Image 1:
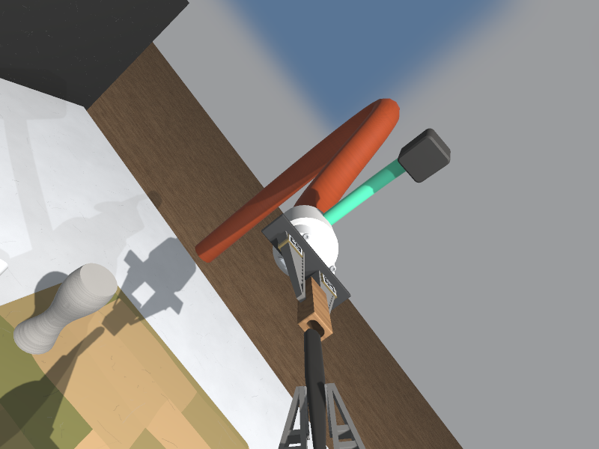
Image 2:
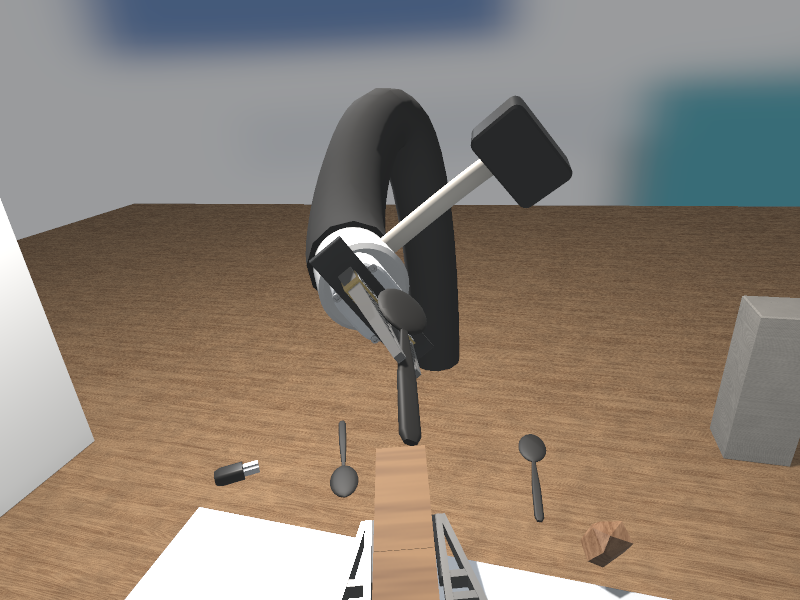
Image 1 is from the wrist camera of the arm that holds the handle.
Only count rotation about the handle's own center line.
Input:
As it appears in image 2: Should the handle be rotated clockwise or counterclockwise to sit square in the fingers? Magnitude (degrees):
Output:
clockwise, 26 degrees

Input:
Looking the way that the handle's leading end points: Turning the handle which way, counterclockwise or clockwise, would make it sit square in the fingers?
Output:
counterclockwise

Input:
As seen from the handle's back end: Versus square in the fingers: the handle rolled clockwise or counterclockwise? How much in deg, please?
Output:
clockwise, 26 degrees
